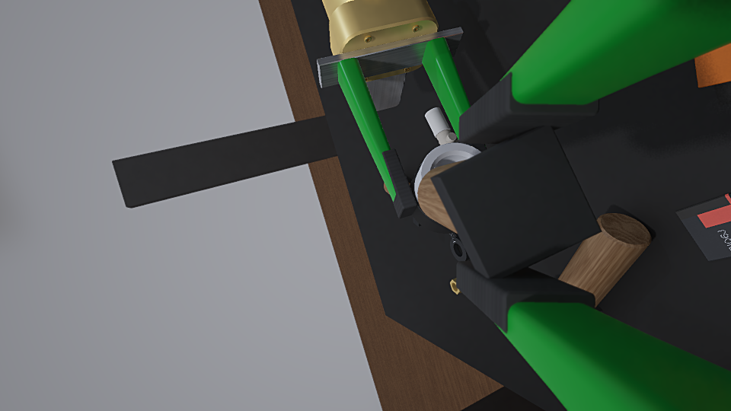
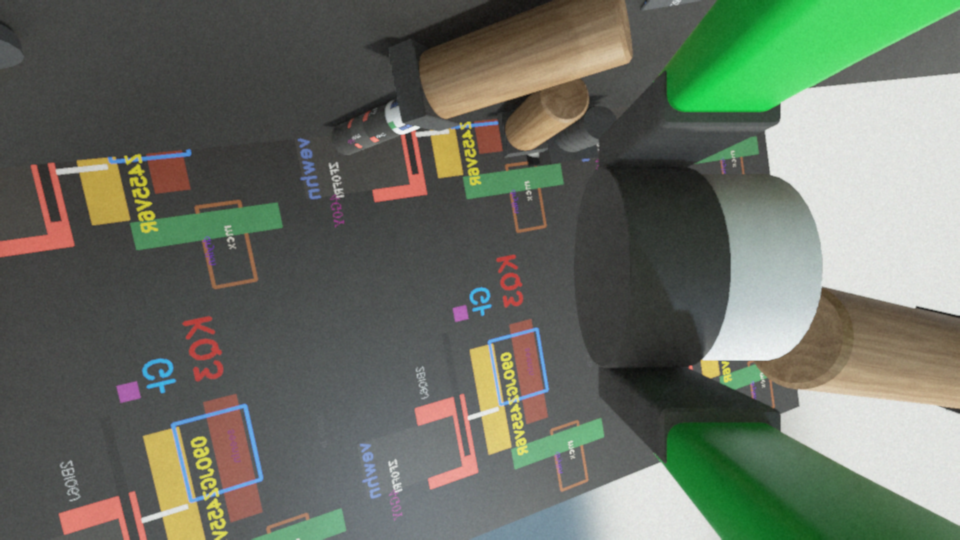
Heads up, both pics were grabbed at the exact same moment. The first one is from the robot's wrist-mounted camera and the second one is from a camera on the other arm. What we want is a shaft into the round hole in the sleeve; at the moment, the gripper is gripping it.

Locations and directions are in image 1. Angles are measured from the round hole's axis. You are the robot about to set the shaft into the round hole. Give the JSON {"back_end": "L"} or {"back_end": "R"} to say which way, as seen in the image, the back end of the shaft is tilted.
{"back_end": "L"}
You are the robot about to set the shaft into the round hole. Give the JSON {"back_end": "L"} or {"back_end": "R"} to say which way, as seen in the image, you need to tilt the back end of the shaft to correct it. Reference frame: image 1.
{"back_end": "R"}
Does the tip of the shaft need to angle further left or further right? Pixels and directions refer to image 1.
Further left
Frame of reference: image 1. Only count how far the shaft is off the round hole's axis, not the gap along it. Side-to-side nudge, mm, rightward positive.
13.3 mm
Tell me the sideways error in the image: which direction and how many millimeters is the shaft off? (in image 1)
Left, 13.3 mm
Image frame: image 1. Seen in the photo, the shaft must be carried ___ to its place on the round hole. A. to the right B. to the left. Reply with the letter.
A
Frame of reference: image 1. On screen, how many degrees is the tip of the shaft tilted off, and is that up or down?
22°, up
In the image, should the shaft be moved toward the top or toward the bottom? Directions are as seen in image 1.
Top
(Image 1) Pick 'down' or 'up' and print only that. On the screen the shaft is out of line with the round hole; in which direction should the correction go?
up
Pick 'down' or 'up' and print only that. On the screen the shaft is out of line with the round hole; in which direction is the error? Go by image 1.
down
